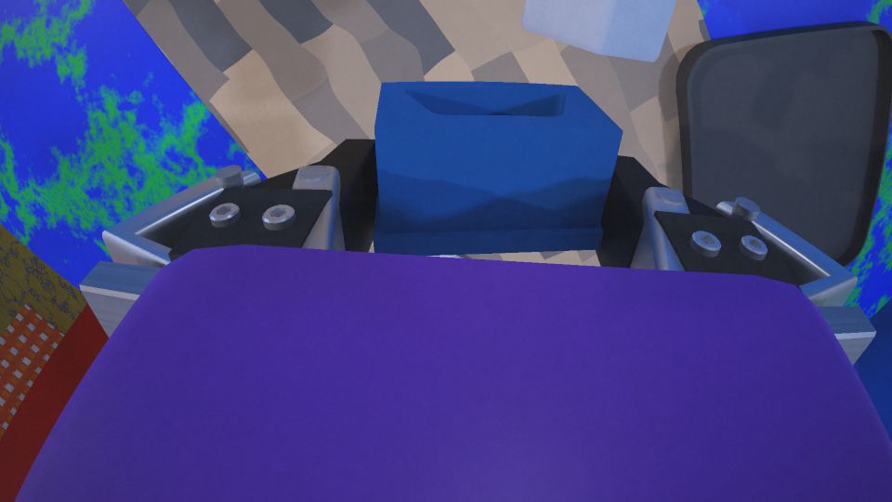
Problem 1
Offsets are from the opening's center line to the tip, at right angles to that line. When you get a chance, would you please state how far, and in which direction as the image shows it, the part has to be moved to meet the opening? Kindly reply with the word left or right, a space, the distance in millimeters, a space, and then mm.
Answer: left 17.9 mm
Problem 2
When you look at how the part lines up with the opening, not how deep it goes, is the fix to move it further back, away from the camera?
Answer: No
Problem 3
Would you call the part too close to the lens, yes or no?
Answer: No
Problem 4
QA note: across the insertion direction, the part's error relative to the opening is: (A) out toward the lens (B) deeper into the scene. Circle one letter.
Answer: B
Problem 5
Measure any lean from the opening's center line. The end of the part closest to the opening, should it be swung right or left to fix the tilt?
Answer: It should be swung right.
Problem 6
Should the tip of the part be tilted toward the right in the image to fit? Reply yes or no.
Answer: yes
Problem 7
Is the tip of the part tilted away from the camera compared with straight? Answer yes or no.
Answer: no
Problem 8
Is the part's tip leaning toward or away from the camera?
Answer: It's leaning toward the camera.
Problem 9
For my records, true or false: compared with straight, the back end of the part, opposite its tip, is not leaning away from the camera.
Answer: False
